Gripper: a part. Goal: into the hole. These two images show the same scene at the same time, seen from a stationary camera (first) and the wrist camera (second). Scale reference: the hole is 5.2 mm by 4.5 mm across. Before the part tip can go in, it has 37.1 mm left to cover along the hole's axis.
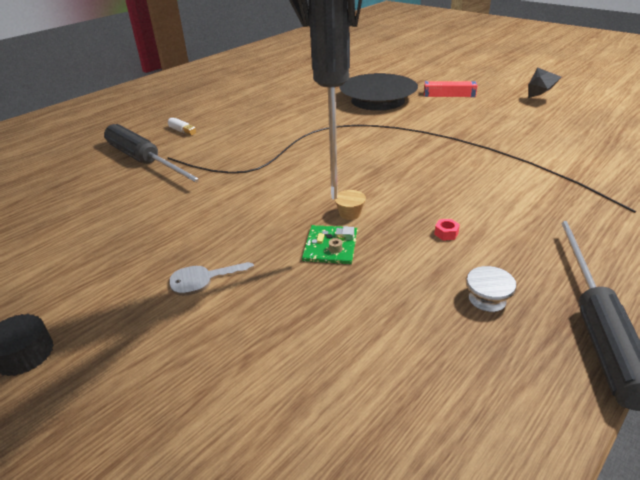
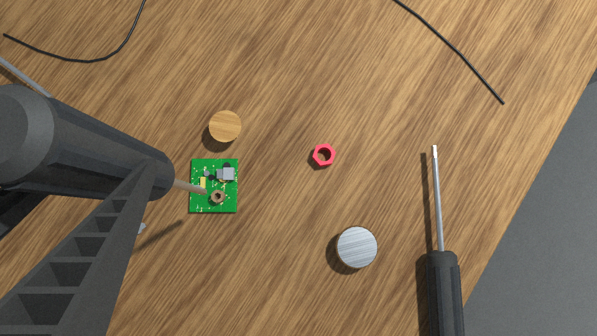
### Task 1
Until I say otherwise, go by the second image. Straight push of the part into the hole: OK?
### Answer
Yes. It's lined up and straight, so push it straight in.

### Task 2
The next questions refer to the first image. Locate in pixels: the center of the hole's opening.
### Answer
x=335, y=242

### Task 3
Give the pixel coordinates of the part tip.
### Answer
x=334, y=198

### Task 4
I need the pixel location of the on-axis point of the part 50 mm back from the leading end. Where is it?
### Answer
x=332, y=129

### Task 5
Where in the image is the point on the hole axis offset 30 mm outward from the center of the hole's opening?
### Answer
x=334, y=207

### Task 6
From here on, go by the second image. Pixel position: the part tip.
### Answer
x=204, y=191

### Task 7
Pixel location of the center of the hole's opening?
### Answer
x=217, y=196

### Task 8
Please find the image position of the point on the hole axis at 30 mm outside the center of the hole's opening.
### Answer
x=206, y=193

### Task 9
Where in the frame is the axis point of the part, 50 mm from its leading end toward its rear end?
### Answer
x=176, y=183

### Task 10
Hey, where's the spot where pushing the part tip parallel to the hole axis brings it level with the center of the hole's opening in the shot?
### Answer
x=217, y=195

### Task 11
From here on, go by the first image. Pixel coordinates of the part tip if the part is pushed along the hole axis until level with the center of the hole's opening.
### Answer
x=335, y=242
